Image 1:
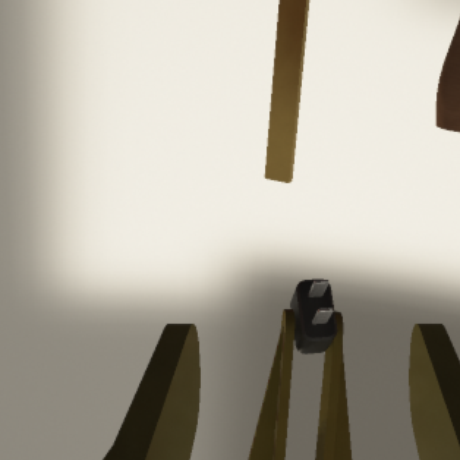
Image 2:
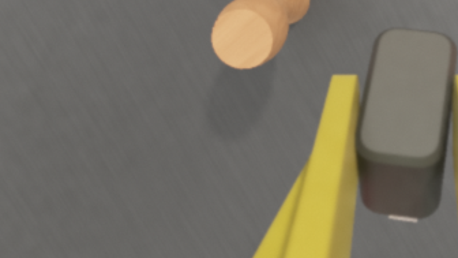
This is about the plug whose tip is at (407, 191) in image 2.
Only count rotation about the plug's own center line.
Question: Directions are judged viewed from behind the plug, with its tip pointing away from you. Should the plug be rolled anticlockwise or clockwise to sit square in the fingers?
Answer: Anticlockwise
